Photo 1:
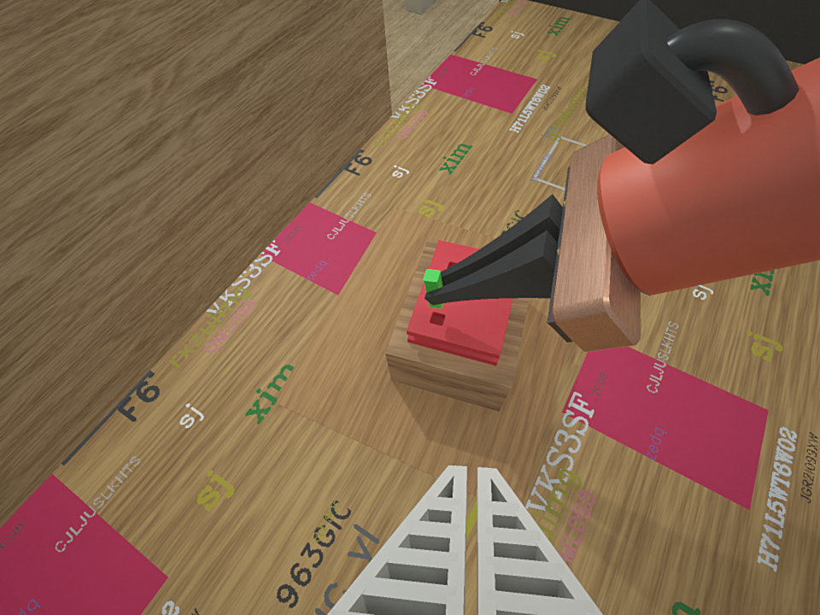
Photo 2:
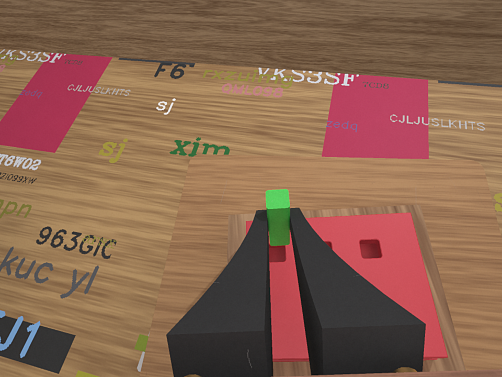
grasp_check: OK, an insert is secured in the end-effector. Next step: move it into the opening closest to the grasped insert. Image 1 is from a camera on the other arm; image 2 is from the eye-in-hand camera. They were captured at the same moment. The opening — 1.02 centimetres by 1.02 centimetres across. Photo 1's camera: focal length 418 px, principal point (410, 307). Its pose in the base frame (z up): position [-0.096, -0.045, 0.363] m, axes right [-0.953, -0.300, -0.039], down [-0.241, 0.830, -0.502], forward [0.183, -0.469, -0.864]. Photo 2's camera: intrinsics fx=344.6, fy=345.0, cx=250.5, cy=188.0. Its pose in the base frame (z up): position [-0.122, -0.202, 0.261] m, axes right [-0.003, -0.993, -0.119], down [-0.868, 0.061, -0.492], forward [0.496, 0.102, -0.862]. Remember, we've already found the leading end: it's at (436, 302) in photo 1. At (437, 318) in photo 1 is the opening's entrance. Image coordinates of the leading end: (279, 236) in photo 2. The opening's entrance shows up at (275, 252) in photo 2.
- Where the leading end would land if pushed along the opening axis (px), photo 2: (280, 249)
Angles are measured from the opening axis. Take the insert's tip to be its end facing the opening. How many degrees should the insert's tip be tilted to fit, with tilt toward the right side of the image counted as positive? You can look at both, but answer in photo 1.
-7°
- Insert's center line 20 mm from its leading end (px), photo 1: (433, 286)
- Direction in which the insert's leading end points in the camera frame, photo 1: [0.16, 0.55, 0.82]
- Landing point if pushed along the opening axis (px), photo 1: (436, 315)
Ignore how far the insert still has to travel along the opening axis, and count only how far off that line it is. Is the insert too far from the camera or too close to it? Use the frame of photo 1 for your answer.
Too far from the camera, by 3 mm.
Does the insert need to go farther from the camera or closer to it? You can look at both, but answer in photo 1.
Closer to the camera, by 3 mm.
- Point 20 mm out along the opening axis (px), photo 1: (438, 305)
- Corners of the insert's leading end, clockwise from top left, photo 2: (268, 228), (288, 227), (290, 244), (269, 246)
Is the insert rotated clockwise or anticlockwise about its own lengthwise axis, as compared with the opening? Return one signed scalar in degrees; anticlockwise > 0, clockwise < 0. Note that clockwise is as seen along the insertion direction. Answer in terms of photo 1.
2
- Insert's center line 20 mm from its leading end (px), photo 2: (278, 214)
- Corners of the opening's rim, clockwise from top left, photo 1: (433, 311), (445, 314), (442, 325), (429, 322)
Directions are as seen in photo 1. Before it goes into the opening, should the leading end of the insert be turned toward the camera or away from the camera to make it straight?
away
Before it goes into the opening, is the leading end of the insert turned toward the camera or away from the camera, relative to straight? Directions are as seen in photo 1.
toward
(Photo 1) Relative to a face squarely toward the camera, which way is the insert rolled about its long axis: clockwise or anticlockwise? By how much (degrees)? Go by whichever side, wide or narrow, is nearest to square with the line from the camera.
23° clockwise
